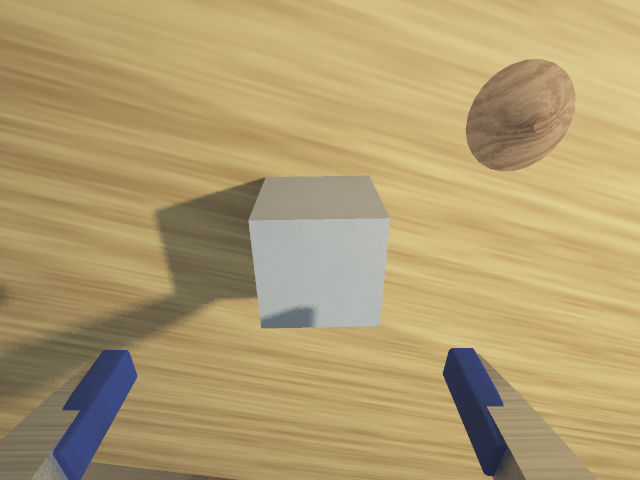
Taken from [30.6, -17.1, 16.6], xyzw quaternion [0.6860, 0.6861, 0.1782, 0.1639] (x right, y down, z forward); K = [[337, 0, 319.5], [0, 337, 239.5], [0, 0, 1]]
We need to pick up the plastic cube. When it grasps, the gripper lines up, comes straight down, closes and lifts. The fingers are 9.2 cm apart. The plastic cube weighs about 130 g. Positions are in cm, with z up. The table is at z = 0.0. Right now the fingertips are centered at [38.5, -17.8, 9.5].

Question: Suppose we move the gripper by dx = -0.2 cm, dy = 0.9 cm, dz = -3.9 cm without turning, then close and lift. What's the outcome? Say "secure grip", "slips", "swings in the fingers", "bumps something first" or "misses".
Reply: misses

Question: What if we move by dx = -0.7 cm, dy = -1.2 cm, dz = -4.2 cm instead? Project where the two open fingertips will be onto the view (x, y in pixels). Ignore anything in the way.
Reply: [149, 266] and [381, 266]

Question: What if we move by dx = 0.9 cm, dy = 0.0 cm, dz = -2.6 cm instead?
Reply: [172, 325] and [417, 324]

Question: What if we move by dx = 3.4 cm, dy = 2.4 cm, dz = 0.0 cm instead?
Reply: [230, 433] and [495, 430]
